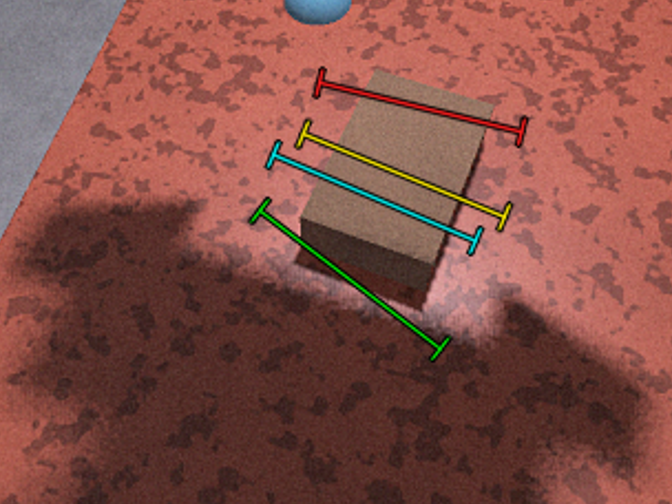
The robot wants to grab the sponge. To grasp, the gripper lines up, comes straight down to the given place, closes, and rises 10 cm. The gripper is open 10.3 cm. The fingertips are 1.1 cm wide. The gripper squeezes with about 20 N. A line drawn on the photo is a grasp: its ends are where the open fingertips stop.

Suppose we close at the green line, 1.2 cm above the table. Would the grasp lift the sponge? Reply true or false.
false
